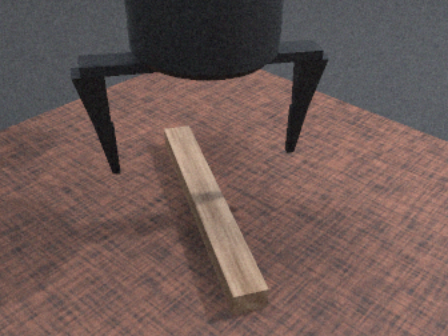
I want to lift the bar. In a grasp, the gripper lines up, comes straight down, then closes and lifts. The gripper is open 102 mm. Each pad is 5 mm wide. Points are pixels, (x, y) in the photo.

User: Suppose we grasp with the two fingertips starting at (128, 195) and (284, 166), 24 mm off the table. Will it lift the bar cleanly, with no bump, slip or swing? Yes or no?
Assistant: No
